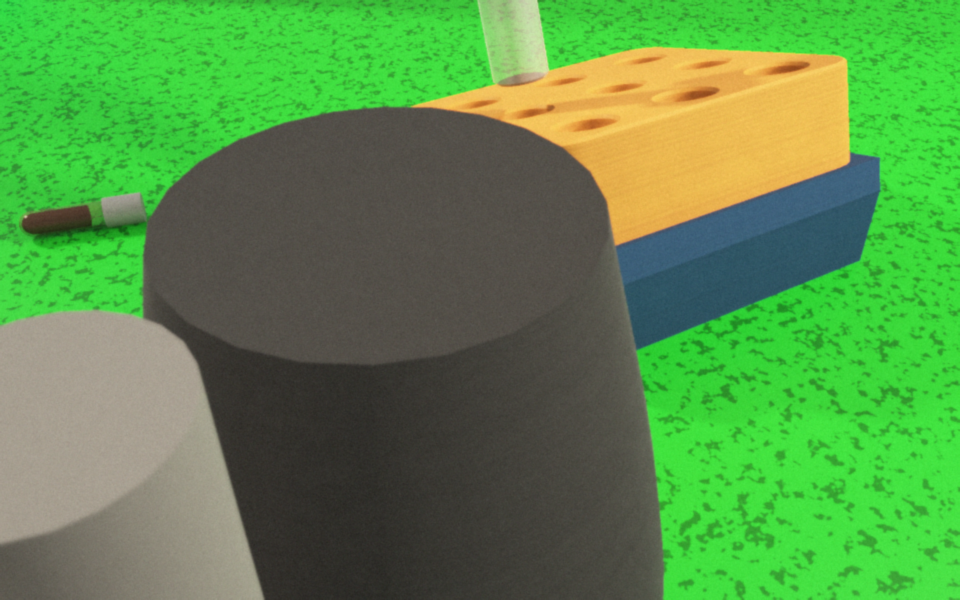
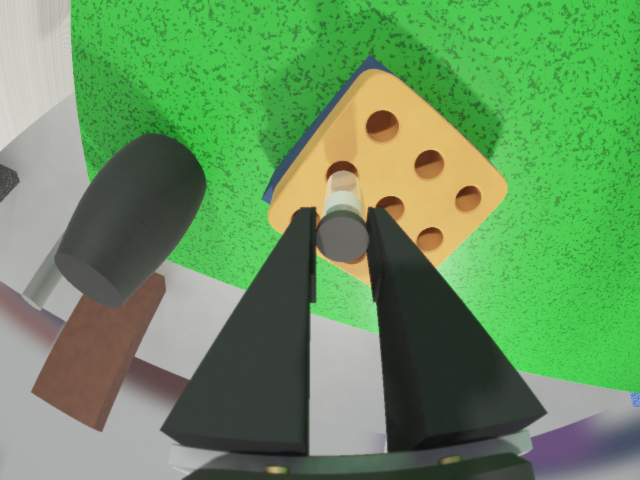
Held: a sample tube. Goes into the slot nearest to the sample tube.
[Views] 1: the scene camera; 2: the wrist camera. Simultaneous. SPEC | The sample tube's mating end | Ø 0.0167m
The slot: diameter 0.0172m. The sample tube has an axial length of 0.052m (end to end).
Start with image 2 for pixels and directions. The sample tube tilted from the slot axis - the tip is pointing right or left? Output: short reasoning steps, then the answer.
Tip at (343, 185)
50 mm back along its center line: (342, 237)
If it were straight, that would be at (352, 237)
The difference has a component of 10.2 px left
At about 2.66 px/mm, that's 10.2 / 2.66 = 3.8 mm
Its rear end leans asin(3.8 / 50) = 4° that way, so its tip points right
Answer: right

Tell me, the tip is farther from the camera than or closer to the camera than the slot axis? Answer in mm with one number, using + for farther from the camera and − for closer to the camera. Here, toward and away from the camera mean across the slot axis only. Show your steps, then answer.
Image 2: tip at (343, 185), slot at (342, 176)
Image 1: tip at (521, 79), slot at (523, 112)
Let g be the gap along the axis, d the offset away from image 2's camera, and s the offset to the right in image 2
s ≈ -0.3 mm
In image 2 it looks 4.4 mm out along the axis: 0.37 g + 0.93 d = 4.4
In image 1 it looks 9.5 mm out along the axis: 0.98 g - 0.05 d + 0.18 s = 9.5
Solving: g = 9.8 mm, d = 0.8 mm
Answer: +0.8
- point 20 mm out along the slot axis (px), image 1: (513, 44)
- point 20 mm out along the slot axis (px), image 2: (345, 191)
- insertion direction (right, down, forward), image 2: [0.00, -0.51, 0.86]
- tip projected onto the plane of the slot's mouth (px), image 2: (342, 178)
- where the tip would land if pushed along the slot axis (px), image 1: (526, 112)
